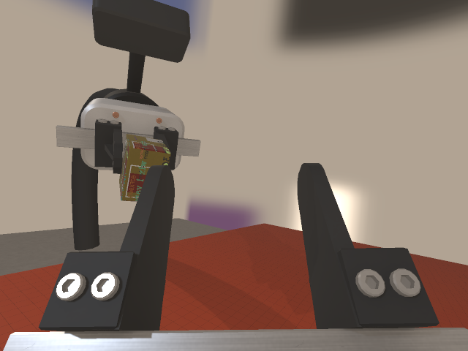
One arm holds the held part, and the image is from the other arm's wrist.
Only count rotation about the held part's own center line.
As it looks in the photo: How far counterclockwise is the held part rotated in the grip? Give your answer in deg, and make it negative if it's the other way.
-5

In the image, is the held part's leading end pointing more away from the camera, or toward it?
toward

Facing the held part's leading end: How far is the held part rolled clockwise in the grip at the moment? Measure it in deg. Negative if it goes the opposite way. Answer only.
5

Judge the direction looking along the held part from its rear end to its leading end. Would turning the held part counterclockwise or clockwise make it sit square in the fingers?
clockwise
